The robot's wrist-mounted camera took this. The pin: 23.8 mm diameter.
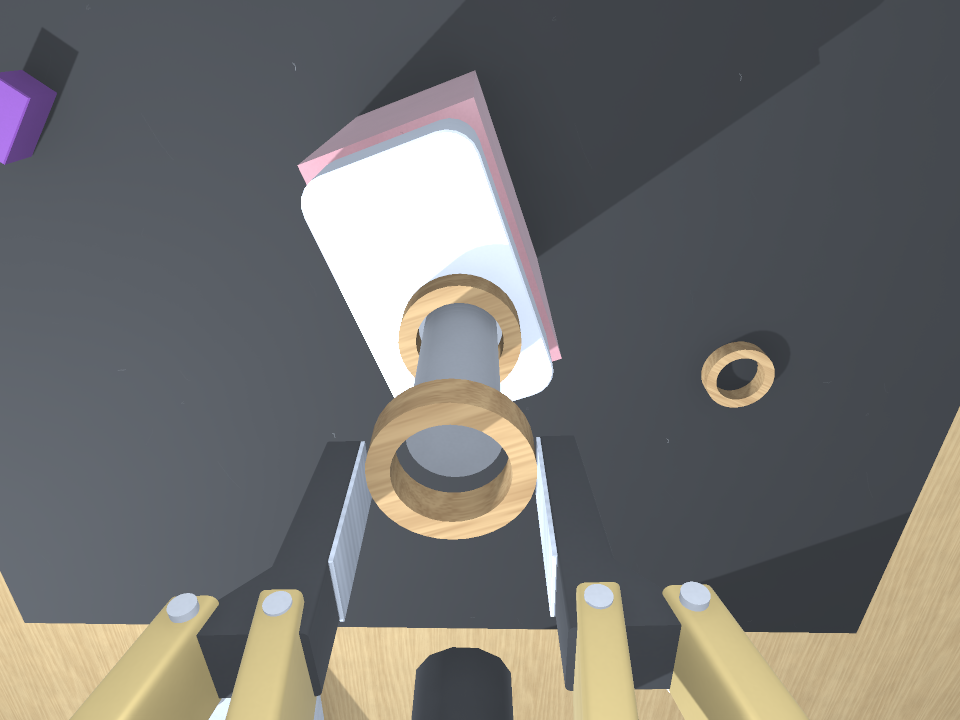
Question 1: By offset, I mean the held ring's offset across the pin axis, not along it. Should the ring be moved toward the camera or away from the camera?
toward the camera
